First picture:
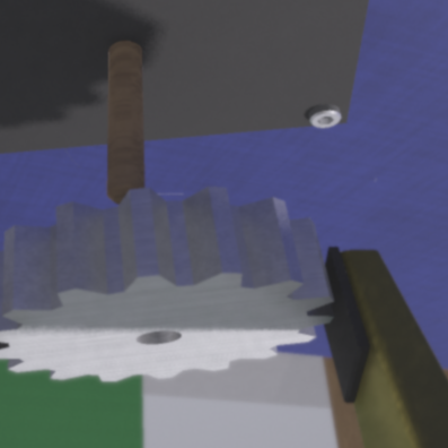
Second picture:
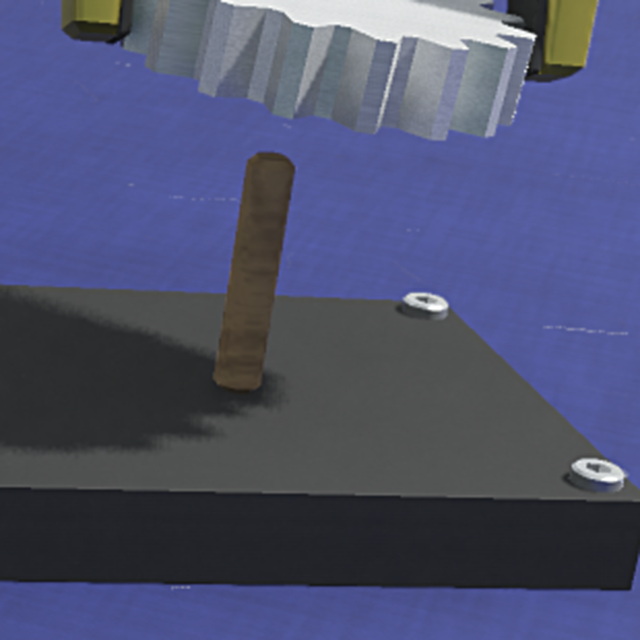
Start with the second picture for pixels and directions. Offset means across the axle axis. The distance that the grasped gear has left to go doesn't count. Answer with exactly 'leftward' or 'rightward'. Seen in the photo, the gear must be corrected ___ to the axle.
leftward
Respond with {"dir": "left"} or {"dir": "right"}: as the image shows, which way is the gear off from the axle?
{"dir": "right"}
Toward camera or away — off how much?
0.9 mm away from the camera.
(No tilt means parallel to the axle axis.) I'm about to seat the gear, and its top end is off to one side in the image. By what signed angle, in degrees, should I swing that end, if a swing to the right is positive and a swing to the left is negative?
-4°
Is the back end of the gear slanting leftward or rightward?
It slants rightward.
